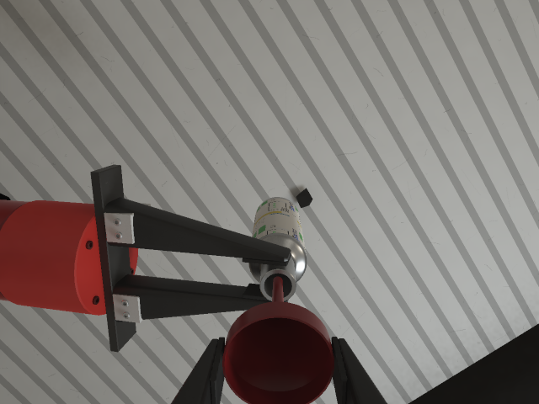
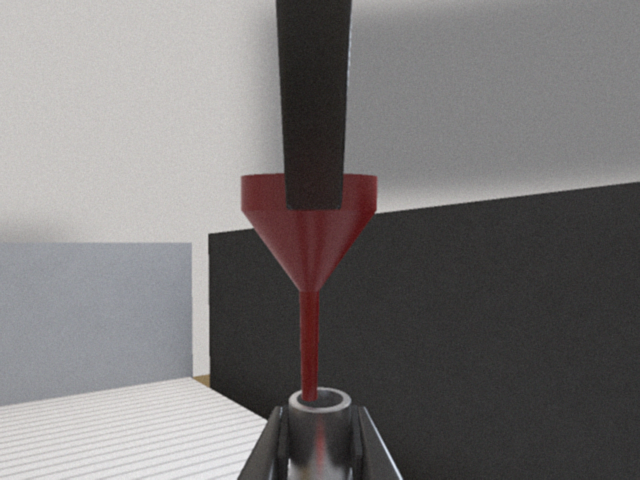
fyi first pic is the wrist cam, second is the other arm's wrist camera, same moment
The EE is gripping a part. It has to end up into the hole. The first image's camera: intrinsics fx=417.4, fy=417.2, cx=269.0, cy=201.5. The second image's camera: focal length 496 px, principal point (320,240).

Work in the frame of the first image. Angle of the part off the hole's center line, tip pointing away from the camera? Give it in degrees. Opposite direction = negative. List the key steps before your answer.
If it were straight, the part would be seen about 26° from end-on
It's seen about 26° from end-on
Its tail end leans 26 - 26 = 0°
So: 0

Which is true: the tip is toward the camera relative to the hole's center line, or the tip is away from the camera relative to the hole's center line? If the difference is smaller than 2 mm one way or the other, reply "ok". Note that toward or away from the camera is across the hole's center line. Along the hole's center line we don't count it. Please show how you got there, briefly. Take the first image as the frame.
The first image: tip at (277,280), hole at (278,286)
The second image: tip at (309,398), hole at (320,398)
Let g be the gap along the axis, d the offset away from the first image's camera, and s the offset to the right in the first image
s ≈ -0.1 mm
In the first image it looks -2.9 mm out along the axis: 0.46 g + 0.89 d = -2.9
In the second image it looks 0.1 mm out along the axis: 0.93 g + 0.01 d + 0.37 s = 0.1
Solving: g = 0.2 mm, d = -3.4 mm
So: Toward

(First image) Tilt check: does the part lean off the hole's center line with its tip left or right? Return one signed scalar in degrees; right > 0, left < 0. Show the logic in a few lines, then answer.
Tip at (277,280)
50 mm back along its center line: (278,335)
If it were straight, that would be at (278,335)
The difference has a component of 0.2 px left
At about 2.42 px/mm, that's 0.2 / 2.42 = 0.1 mm
Its tail end leans asin(0.1 / 50) = 0° that way
So: 0

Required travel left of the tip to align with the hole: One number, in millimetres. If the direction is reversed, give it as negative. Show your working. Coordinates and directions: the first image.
Tip at (277,280), hole at (278,286)
Gap along the axis ≈ 0.2 mm
Pushed straight in, it lands at (277,280)
Its miss has a component of 0.2 px left
Scale that way ≈ 1.89 px/mm
Offset = 0.2 / 1.89 = 0.1 mm
So: -0.1

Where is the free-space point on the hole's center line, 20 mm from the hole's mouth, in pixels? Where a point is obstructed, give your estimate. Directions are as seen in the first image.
(278,305)

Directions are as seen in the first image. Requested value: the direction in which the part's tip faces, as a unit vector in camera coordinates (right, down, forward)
[0.02, -0.27, 0.96]

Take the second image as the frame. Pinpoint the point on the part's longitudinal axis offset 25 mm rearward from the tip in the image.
(309,319)

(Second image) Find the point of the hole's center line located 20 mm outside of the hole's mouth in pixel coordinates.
(320,336)

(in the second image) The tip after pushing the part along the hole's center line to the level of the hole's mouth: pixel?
(309,398)

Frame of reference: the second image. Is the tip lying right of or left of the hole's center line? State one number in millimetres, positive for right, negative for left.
-3.3

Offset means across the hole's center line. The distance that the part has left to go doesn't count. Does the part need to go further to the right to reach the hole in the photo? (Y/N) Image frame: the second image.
Y
